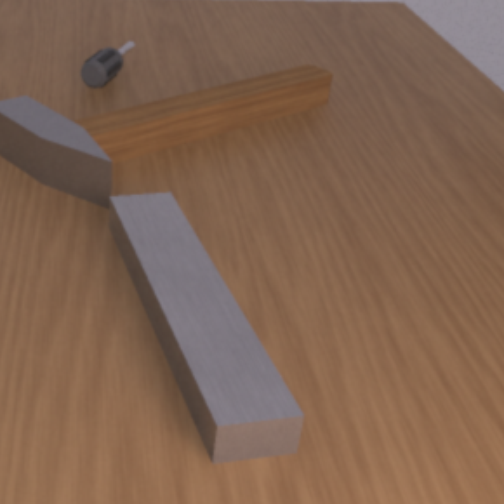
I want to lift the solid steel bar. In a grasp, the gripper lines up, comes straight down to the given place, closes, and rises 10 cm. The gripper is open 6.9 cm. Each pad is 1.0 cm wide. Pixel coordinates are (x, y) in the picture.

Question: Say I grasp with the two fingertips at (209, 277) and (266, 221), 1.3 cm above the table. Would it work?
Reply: No.
